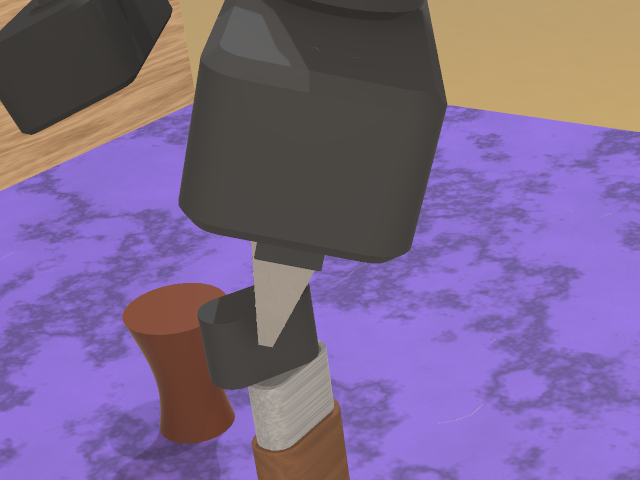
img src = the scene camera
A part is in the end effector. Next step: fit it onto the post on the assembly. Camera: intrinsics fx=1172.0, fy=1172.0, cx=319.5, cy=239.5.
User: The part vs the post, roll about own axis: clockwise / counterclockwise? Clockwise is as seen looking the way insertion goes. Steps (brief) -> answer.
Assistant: Across its lower end, its midline runs from (213, 384) to (315, 345)
Matched to the post, that would run from (228, 393) to (299, 337)
So it's rolled about 26° clockwise
Final answer: clockwise

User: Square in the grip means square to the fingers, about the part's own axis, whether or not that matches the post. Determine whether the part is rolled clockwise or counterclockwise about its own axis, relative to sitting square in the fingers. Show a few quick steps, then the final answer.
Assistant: Across its lower end, its midline runs from (213, 384) to (315, 345)
Square in the fingers, that would run from (209, 369) to (321, 358)
So it's rolled about 30° counterclockwise
Final answer: counterclockwise

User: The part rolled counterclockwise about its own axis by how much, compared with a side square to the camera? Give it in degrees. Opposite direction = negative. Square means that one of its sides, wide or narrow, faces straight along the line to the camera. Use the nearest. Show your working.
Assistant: Across its lower end, its midline runs from (213, 384) to (315, 345)
Square to the camera, that would run from (208, 374) to (321, 354)
So it's rolled about 20° counterclockwise
Final answer: 20

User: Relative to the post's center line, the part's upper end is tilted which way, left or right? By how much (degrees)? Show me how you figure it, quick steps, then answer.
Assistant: Lower end at (265, 364)
20 mm back along its center line: (254, 303)
If it were straight, that would be at (255, 303)
The difference has a component of 0.7 px left
At about 3.55 px/mm, that's 0.7 / 3.55 = 0.2 mm
Its upper end leans asin(0.2 / 20) = 1° that way, so its lower end points right
Final answer: left, 1°

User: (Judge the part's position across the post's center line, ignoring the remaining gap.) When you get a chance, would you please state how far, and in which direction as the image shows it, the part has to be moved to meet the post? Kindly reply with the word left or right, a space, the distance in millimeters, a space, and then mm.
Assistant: right 6.3 mm

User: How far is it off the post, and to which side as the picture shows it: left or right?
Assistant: 6.3 mm to the left
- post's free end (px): (287, 363)
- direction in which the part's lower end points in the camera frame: [0.13, 0.90, 0.42]
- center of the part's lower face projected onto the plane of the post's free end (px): (265, 367)
